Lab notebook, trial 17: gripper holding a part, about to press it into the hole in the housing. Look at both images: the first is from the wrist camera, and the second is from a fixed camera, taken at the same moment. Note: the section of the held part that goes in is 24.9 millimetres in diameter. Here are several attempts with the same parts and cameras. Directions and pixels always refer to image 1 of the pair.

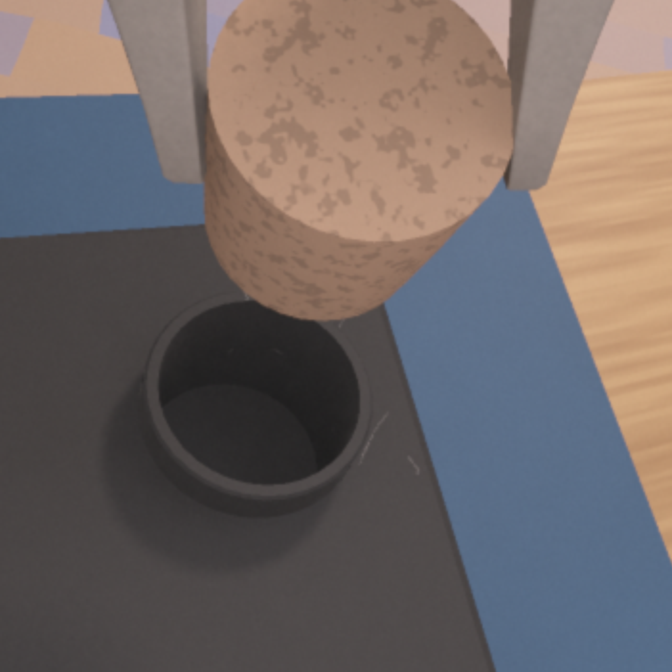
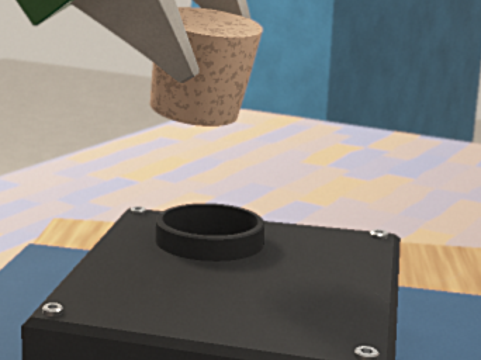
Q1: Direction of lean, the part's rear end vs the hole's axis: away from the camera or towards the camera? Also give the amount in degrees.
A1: Towards, 11°
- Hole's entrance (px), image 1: x=261, y=389
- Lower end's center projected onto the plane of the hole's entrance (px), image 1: x=262, y=350

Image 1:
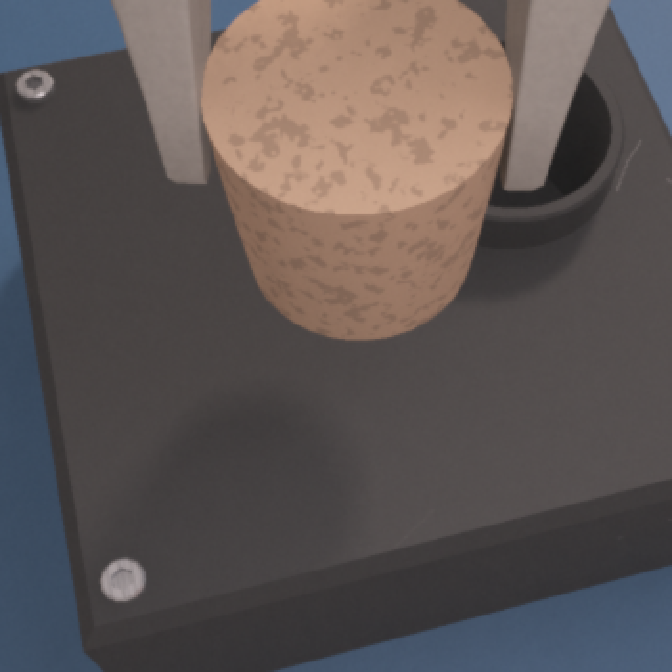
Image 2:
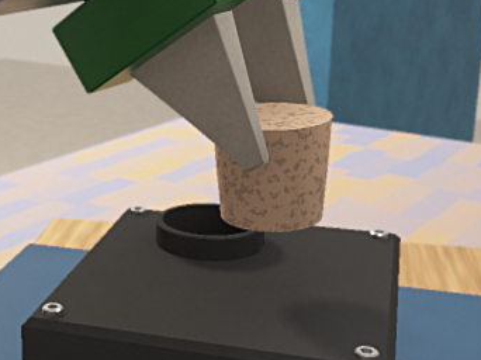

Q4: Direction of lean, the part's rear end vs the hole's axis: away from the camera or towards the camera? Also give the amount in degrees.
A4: Away, 2°
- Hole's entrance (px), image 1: x=507, y=120
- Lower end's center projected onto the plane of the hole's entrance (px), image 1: x=358, y=294
